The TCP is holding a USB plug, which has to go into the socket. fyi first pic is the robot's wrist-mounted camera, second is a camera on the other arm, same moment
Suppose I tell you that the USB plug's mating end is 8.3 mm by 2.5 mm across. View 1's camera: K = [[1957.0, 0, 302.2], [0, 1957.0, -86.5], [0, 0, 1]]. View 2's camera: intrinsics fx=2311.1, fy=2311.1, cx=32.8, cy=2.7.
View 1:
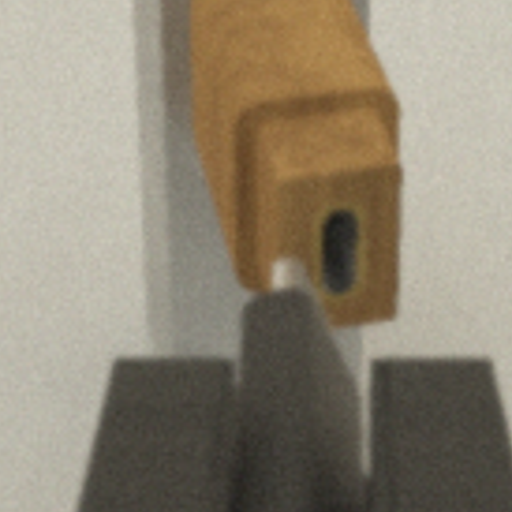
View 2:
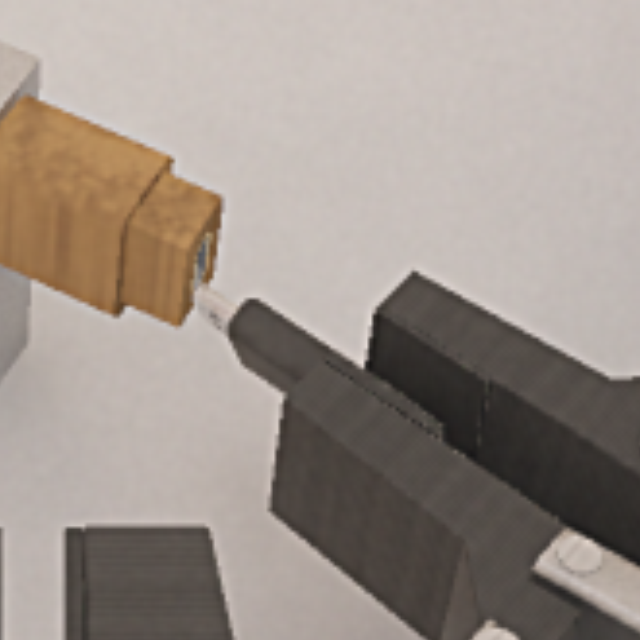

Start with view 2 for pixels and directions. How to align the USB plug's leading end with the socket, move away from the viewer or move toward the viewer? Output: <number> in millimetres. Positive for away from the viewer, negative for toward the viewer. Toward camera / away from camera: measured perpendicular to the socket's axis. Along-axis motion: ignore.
+0.4
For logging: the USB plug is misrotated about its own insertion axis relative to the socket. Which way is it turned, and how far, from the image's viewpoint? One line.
counterclockwise 22 degrees
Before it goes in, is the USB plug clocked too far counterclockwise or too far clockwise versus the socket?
counterclockwise
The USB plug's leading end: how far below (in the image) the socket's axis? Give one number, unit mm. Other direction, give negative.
+4.2
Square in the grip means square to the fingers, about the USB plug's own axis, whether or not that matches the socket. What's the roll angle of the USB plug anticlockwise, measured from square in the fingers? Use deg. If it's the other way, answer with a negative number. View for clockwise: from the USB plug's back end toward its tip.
+22
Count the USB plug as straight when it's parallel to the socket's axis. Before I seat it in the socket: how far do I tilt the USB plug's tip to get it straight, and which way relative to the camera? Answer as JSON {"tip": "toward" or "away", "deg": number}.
{"tip": "toward", "deg": 9}
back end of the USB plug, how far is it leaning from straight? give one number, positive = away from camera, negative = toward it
-9°
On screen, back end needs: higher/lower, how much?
Higher, 9°
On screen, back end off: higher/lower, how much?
Lower, 9°
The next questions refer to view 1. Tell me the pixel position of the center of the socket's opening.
(339, 252)
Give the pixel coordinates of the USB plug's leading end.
(302, 296)
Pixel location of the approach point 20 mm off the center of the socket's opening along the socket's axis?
(405, 424)
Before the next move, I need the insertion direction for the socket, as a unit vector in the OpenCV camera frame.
[-0.22, -0.47, 0.86]
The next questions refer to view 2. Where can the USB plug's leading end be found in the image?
(201, 300)
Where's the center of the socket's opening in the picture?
(201, 263)
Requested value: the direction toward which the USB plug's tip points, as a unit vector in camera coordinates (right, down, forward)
[-0.74, -0.46, 0.49]
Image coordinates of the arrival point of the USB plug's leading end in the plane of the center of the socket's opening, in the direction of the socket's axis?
(187, 293)
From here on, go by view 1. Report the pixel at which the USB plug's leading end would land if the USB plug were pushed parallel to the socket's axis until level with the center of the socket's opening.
(297, 280)
